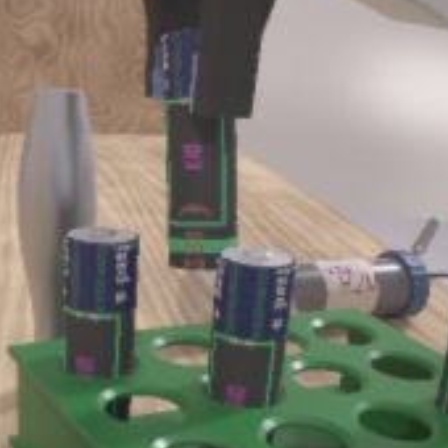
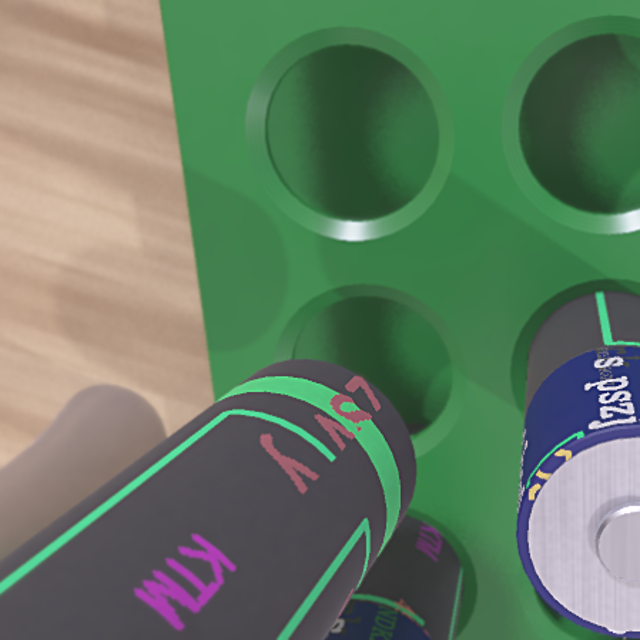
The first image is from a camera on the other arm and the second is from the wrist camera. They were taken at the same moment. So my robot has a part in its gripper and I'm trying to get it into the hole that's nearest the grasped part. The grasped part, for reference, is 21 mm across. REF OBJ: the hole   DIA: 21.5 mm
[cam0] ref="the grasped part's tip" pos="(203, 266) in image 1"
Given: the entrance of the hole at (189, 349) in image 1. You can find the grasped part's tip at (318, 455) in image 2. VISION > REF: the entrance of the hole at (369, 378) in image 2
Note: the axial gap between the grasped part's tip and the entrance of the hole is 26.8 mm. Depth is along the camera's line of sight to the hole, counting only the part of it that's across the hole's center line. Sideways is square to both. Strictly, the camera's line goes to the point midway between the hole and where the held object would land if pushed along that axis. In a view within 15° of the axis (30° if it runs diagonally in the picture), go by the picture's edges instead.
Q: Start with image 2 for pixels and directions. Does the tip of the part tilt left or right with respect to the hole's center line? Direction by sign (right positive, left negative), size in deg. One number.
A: +9
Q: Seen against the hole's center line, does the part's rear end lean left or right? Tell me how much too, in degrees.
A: 9 degrees left
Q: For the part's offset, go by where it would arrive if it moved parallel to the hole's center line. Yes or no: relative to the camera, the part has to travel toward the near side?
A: No
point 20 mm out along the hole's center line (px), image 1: (194, 288)
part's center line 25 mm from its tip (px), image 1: (202, 183)
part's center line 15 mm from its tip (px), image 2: (245, 533)
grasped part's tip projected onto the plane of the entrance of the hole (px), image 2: (370, 361)
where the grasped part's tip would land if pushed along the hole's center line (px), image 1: (196, 349)
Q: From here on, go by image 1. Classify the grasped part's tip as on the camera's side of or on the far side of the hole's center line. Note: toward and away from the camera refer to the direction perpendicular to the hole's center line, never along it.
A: far side
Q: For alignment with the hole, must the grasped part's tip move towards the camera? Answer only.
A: yes
